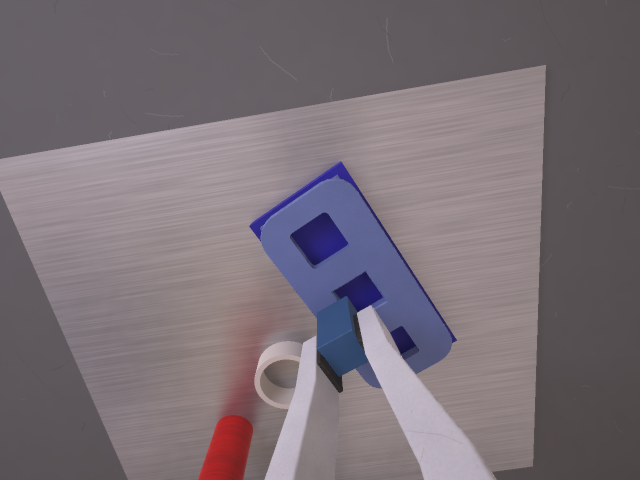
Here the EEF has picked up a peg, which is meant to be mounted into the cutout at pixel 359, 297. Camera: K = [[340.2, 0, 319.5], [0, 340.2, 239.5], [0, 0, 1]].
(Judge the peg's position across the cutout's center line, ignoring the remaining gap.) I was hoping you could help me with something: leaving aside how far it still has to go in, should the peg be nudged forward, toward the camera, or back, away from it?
forward

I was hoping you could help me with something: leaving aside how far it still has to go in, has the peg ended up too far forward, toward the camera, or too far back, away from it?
back

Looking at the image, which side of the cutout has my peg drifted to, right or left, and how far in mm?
Left, 11.0 mm

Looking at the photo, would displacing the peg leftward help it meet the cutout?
No

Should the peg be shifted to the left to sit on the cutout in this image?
No
